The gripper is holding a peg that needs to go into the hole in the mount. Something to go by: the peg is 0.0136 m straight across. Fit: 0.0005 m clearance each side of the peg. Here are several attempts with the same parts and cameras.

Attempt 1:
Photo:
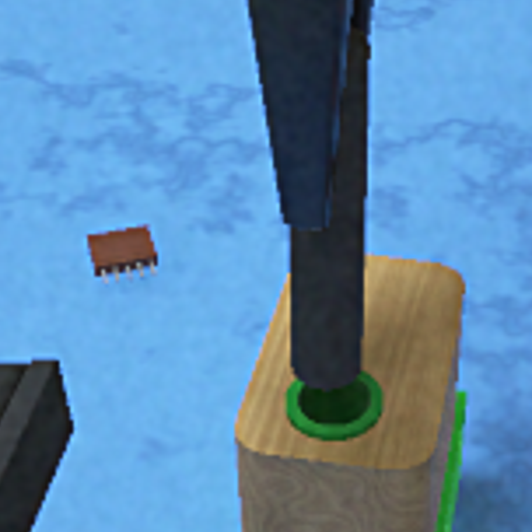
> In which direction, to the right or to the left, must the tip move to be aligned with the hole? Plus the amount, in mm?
Right, 1.5 mm

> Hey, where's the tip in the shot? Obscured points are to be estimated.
(326, 368)

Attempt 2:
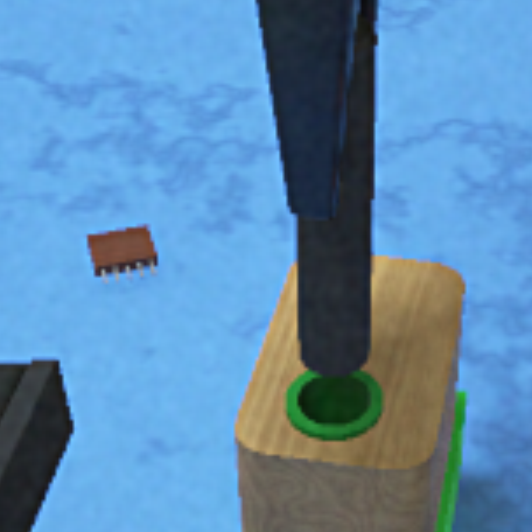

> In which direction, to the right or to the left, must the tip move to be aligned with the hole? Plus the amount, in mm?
0.0 mm

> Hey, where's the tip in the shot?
(334, 355)

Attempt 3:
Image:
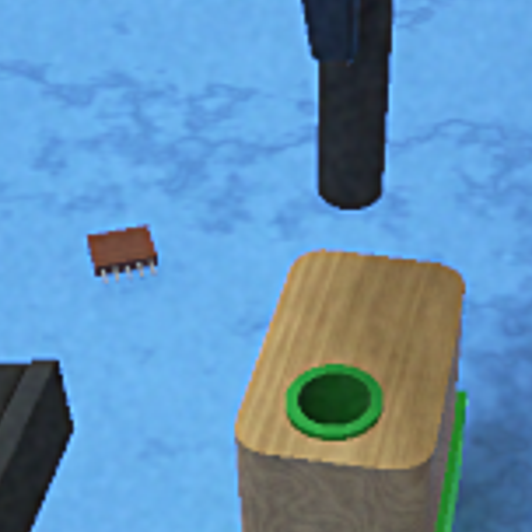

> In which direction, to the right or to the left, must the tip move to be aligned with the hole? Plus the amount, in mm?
Left, 2.9 mm

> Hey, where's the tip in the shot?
(350, 191)

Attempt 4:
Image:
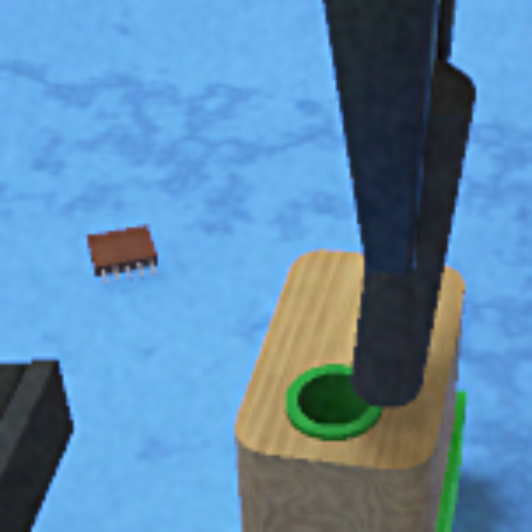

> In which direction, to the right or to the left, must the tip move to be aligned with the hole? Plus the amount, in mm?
Left, 9.9 mm

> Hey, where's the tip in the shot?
(386, 382)

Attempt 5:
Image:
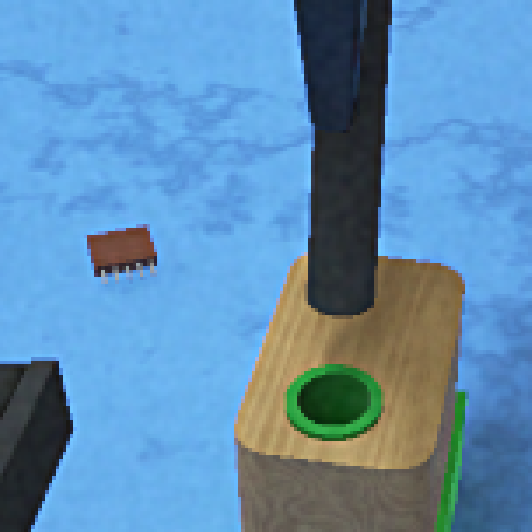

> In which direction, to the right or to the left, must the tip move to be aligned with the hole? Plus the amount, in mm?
Left, 1.2 mm

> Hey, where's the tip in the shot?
(340, 304)

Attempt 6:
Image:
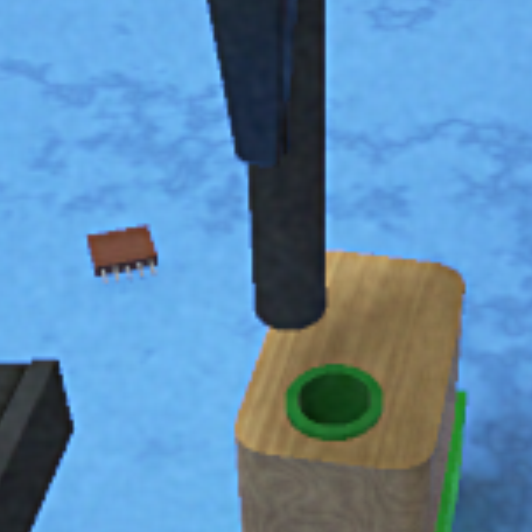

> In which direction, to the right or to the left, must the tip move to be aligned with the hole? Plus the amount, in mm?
Right, 8.2 mm

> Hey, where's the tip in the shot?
(290, 310)

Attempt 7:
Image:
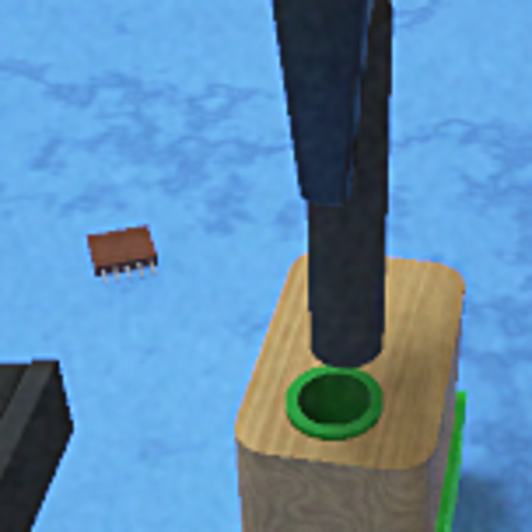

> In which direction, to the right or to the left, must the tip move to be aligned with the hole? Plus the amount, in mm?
Left, 2.3 mm

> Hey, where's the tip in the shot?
(346, 346)

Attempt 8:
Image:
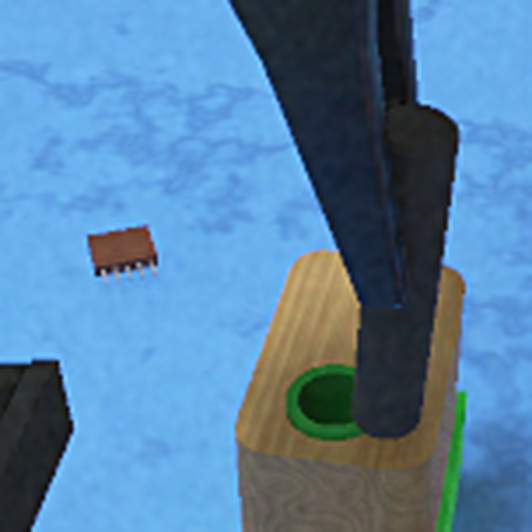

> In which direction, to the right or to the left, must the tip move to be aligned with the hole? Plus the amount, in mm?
Left, 10.1 mm

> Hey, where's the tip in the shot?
(386, 414)
